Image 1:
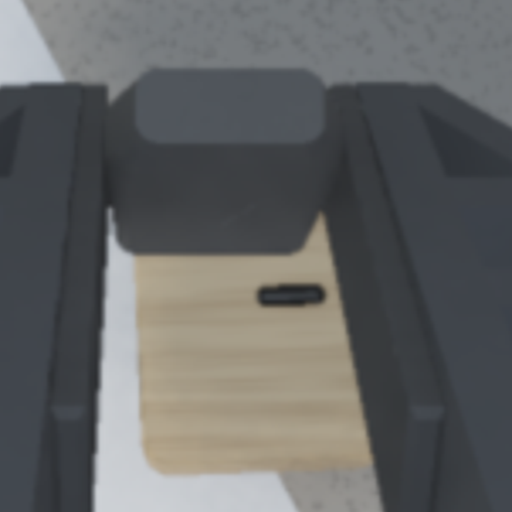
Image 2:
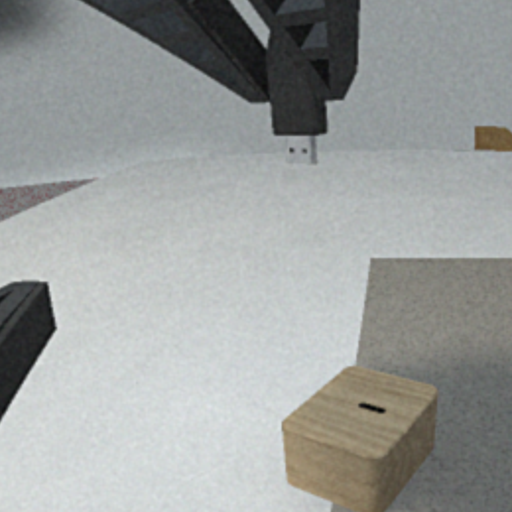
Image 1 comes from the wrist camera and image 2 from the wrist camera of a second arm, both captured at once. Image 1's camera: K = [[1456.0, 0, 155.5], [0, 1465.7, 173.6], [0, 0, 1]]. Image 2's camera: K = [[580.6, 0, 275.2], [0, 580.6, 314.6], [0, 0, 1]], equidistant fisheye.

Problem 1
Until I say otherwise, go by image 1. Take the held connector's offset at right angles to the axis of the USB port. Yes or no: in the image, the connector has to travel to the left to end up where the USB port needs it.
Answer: No
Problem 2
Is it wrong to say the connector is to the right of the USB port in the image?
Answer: Yes
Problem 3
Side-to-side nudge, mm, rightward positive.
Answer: 13 mm
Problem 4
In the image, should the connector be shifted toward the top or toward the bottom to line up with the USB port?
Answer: Toward the top
